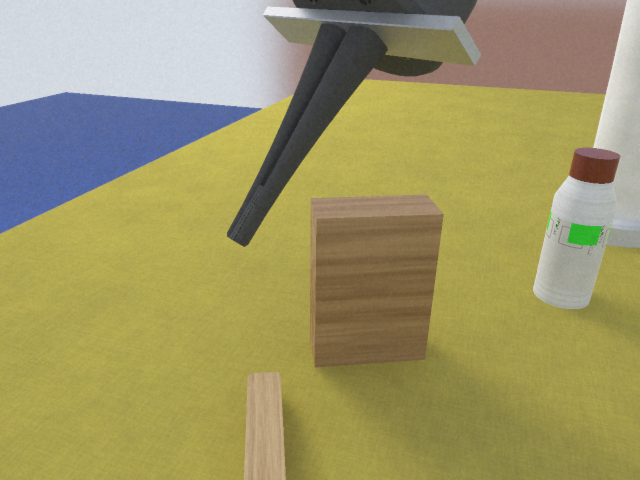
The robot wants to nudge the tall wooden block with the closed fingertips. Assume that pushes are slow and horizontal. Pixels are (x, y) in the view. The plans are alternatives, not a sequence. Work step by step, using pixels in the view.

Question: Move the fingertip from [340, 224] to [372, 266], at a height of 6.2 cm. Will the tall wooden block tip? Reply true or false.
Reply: Center of mass: [370, 282]
The push is 6.2 cm up, and the edge of the base is 1.5 cm past the center of mass.
Tipping takes table friction over about 0.2, and most tables have more.
Answer: true

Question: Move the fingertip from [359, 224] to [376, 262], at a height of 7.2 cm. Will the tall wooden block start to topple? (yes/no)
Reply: Center of mass: [370, 282]
The push is 7.2 cm up, and the edge of the base is 1.5 cm past the center of mass.
Tipping takes table friction over about 0.2, and most tables have more.
Answer: yes
